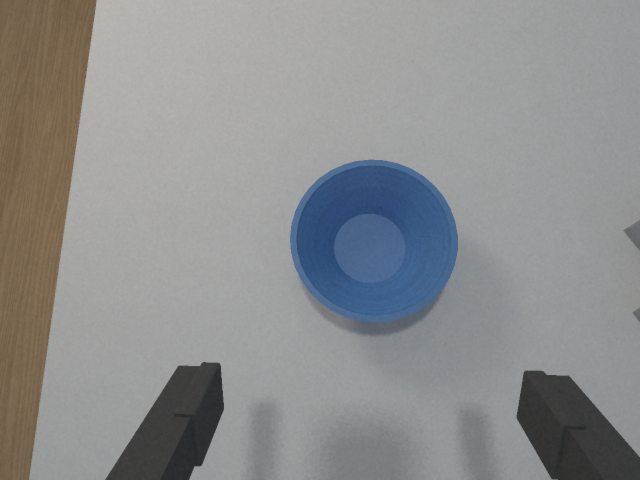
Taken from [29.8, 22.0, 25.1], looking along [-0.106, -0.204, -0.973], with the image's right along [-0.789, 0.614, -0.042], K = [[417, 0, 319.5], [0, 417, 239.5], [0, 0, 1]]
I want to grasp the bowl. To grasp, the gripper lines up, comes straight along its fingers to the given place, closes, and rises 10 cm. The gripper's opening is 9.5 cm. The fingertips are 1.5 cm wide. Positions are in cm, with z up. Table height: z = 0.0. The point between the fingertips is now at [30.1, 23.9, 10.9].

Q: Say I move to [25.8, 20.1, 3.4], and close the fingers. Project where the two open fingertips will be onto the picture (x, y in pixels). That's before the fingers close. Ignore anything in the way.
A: [286, 258] and [467, 261]

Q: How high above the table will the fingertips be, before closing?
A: 3.4 cm

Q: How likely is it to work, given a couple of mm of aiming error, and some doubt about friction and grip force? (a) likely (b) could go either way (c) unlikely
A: c

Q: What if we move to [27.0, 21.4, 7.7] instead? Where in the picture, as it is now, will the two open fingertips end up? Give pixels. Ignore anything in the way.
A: [270, 279] and [499, 283]
